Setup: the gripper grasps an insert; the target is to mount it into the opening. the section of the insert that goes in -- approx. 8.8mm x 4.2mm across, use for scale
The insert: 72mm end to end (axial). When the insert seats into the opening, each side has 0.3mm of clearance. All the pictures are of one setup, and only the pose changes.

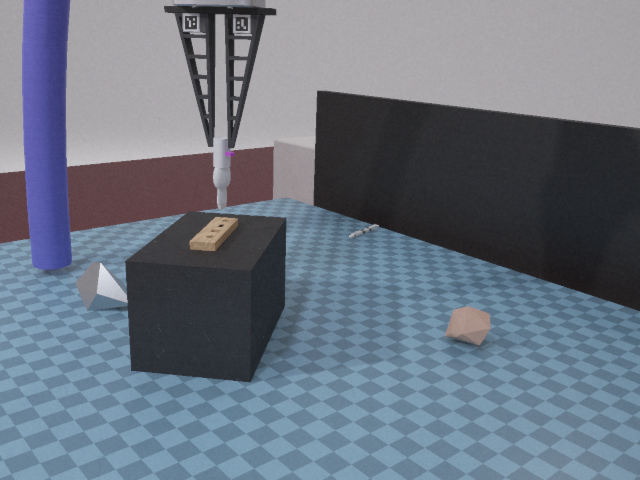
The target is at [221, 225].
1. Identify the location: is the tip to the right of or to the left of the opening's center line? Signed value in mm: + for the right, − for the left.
1.0

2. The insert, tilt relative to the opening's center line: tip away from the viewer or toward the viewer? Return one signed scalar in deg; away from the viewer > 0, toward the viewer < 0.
0

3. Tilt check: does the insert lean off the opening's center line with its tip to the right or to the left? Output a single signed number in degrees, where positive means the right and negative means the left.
0
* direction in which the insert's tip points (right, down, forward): [-0.04, 0.96, 0.29]
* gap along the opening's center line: 18.3 mm

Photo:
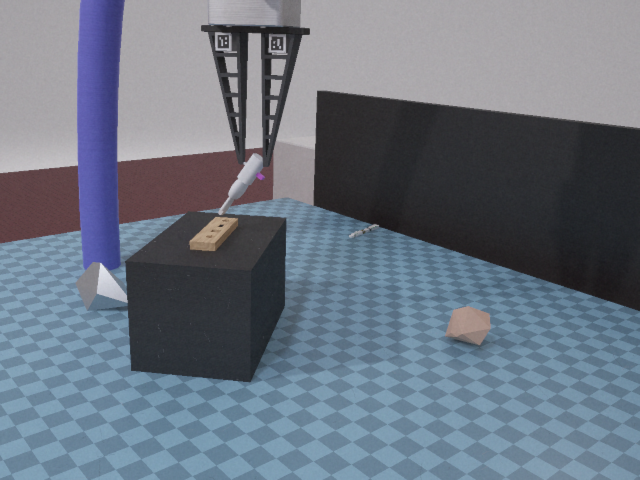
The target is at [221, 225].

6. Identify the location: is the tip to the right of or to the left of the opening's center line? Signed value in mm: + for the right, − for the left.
-0.5

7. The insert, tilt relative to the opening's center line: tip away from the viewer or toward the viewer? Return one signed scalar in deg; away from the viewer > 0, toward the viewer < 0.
10

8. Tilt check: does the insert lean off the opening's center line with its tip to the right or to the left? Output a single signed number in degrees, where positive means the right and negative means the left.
-33
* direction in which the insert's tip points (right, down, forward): [-0.58, 0.76, 0.29]
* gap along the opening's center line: 12.7 mm

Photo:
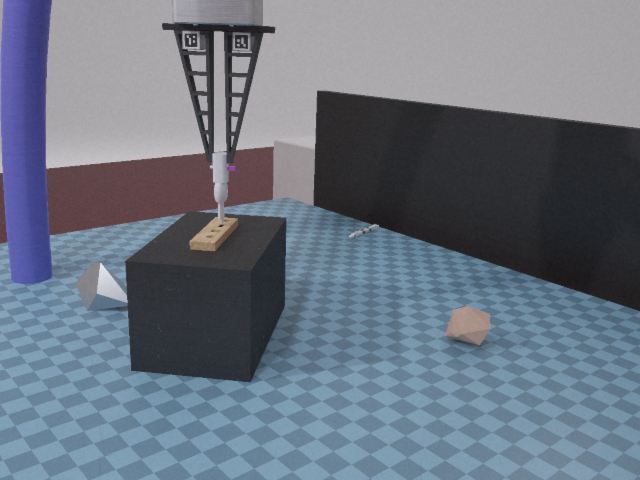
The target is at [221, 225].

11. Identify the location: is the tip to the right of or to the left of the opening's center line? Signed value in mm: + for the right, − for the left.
0.0

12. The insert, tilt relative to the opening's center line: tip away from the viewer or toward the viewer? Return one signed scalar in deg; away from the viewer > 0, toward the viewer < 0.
0

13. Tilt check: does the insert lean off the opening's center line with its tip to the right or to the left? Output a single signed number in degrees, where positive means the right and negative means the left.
0
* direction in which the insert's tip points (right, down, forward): [-0.03, 0.96, 0.29]
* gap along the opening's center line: 2.7 mm

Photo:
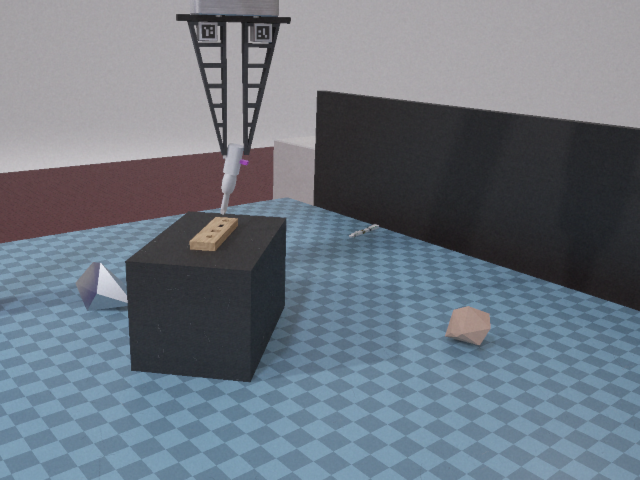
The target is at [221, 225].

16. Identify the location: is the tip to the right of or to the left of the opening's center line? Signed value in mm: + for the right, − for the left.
1.9

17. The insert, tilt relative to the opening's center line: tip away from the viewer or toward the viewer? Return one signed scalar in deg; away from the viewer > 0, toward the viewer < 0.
4

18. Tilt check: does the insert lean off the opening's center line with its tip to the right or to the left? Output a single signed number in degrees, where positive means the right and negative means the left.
-11
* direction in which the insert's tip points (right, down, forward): [-0.22, 0.92, 0.31]
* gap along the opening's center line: 12.7 mm

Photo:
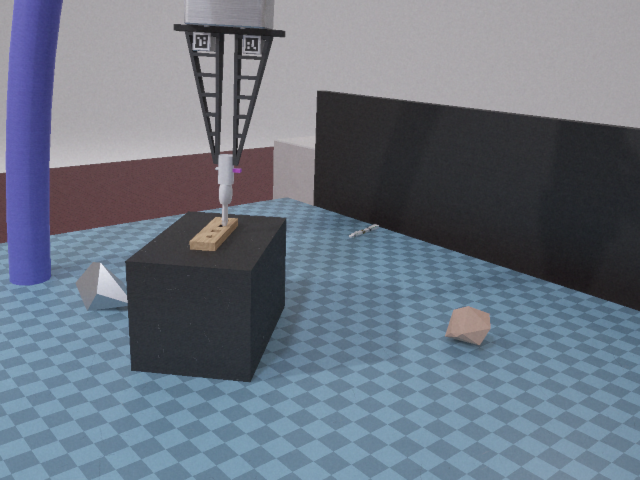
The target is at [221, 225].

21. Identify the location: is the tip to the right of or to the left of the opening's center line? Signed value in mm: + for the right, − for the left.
3.5

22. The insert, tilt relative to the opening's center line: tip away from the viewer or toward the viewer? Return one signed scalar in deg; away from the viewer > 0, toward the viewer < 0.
-1

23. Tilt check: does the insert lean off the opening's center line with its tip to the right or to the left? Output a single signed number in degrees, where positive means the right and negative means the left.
-2
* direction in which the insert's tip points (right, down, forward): [-0.06, 0.96, 0.26]
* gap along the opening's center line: 0.9 mm

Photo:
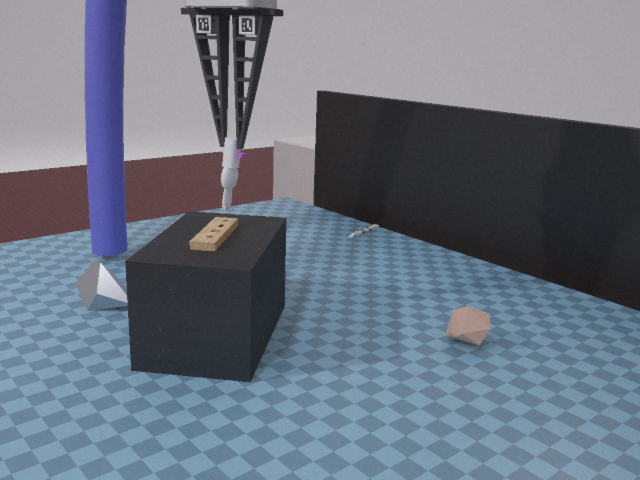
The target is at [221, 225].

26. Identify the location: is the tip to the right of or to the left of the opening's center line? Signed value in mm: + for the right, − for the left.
5.1

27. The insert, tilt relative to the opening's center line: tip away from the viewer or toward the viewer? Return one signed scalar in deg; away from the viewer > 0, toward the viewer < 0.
-2

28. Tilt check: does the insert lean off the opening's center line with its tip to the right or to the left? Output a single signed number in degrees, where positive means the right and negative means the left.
-6
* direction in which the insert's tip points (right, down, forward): [-0.13, 0.96, 0.24]
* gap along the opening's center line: 17.8 mm

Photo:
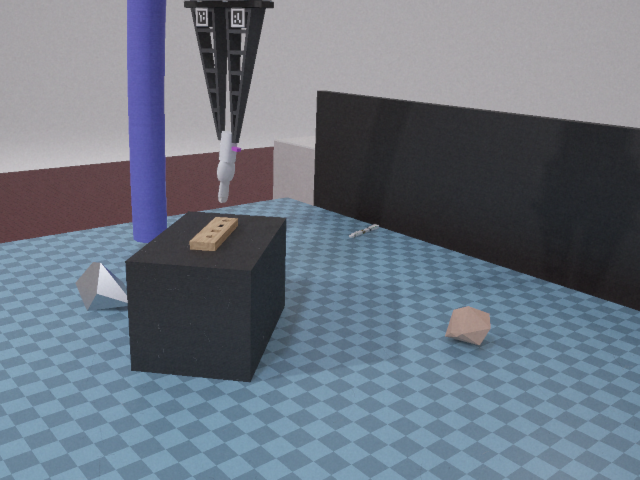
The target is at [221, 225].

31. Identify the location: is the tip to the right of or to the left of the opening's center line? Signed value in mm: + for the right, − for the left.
1.6

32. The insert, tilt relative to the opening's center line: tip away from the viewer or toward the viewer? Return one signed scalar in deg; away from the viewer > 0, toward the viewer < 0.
2

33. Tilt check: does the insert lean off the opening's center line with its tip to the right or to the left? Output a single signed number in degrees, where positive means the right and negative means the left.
-6
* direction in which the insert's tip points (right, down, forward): [-0.15, 0.94, 0.30]
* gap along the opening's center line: 24.1 mm

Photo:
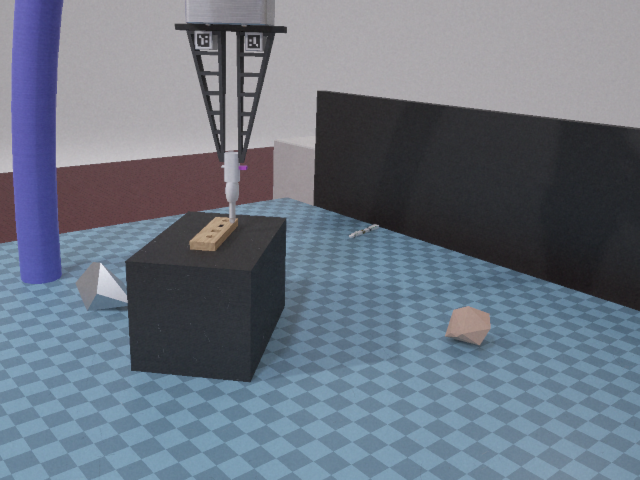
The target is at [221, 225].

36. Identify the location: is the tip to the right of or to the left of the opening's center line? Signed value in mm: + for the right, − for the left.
11.5

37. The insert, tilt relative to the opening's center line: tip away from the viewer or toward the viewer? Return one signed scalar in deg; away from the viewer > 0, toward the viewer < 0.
0

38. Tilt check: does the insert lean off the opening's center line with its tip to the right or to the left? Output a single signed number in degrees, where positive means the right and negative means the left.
0
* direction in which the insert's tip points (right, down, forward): [-0.03, 0.96, 0.28]
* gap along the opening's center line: 3.0 mm
